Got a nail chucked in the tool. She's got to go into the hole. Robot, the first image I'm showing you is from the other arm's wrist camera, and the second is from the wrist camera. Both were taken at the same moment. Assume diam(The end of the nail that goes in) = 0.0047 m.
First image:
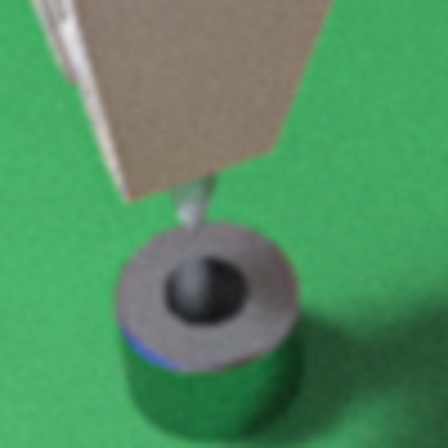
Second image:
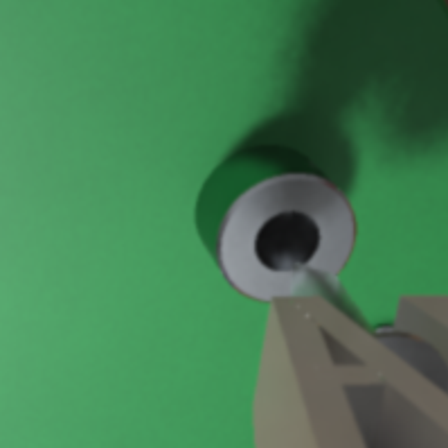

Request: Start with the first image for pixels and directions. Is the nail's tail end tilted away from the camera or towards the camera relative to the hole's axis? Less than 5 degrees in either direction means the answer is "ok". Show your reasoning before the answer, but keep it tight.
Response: Leading end at (196, 231)
10 mm back along its center line: (185, 145)
If it were straight, that would be at (186, 149)
The difference has a component of 4.5 px away from the camera
At about 11.12 px/mm, that's 4.5 / 11.12 = 0.4 mm
Its tail end leans asin(0.4 / 10) = 2° that way, so its leading end points towards the camera
Answer: ok
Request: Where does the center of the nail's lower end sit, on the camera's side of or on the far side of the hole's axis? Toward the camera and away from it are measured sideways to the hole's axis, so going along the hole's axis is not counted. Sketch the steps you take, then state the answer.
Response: The first image: leading end at (196, 231), hole at (206, 291)
The second image: leading end at (297, 265), hole at (287, 241)
Let g be the gap along the axis, d the offset away from the first image's camera, and s the offset to the right in the first image
s ≈ -0.2 mm
In the first image it looks 4.5 mm out along the axis: 0.57 g + 0.82 d = 4.5
In the second image it looks 2.5 mm out along the axis: 0.45 g - 0.76 d - 0.47 s = 2.5
Solving: g = 6.7 mm, d = 0.8 mm
Answer: far side
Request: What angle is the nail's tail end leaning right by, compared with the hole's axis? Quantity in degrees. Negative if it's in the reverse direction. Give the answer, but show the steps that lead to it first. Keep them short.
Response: Leading end at (196, 231)
10 mm back along its center line: (185, 145)
If it were straight, that would be at (186, 149)
The difference has a component of 1.4 px left
At about 14.08 px/mm, that's 1.4 / 14.08 = 0.1 mm
Its tail end leans asin(0.1 / 10) = 1° that way, so its leading end points right
Answer: -1
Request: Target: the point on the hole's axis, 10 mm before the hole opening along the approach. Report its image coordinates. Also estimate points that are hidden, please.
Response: (197, 213)
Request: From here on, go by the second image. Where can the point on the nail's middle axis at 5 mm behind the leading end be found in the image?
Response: (310, 285)
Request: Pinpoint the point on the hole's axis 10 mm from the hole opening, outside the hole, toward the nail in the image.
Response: (316, 279)
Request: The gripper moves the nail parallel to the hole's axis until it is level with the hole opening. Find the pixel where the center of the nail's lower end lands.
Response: (278, 241)
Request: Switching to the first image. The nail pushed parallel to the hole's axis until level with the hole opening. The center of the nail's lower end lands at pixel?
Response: (202, 282)
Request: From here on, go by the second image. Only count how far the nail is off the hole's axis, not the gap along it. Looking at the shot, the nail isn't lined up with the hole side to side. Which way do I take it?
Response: Right
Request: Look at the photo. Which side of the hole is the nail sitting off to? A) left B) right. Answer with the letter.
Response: A
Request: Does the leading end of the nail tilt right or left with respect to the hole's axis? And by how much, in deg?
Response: right, 2 degrees
